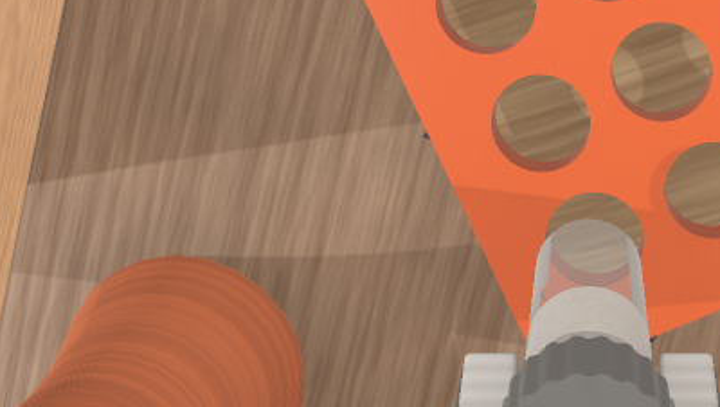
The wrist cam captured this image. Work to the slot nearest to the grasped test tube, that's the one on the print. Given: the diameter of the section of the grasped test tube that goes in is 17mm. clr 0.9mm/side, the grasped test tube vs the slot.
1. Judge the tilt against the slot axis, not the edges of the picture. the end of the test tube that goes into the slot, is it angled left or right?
left
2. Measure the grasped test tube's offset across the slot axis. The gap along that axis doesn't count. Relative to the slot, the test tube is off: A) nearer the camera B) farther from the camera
A
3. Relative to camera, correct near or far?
Far
